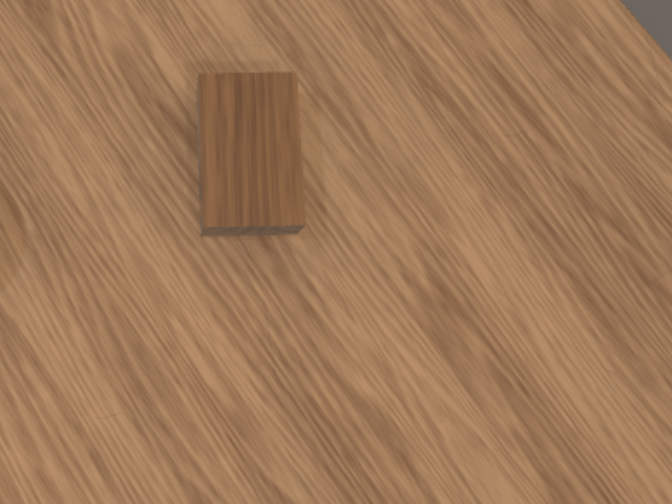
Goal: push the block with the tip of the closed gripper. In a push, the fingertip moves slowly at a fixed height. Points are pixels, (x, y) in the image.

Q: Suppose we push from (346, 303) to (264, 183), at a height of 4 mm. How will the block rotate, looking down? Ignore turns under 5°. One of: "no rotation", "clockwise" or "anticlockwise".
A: no rotation
